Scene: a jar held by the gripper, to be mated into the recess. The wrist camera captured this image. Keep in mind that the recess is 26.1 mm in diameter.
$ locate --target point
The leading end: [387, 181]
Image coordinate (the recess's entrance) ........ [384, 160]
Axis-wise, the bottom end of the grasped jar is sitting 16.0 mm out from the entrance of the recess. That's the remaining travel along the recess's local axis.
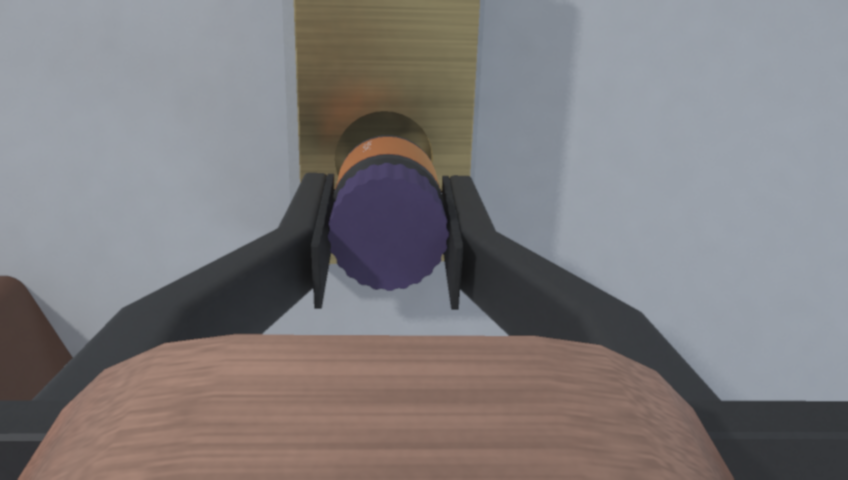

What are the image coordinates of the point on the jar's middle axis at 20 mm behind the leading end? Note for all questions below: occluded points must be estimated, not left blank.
[388, 204]
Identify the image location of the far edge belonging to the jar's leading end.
[399, 218]
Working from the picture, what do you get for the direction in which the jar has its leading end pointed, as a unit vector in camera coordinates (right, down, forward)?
[-0.05, -0.32, 0.94]
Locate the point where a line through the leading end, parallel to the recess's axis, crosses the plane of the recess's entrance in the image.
[382, 165]
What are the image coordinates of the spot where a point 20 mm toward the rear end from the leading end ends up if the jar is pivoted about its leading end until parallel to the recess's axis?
[395, 207]
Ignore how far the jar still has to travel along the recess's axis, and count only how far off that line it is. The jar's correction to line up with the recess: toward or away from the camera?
Toward
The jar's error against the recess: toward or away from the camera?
Away
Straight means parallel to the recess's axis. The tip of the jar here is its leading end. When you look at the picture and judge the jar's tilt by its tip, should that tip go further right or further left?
The tip should go further left.
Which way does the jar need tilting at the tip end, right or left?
Left
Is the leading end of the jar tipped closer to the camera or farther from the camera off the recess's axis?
farther
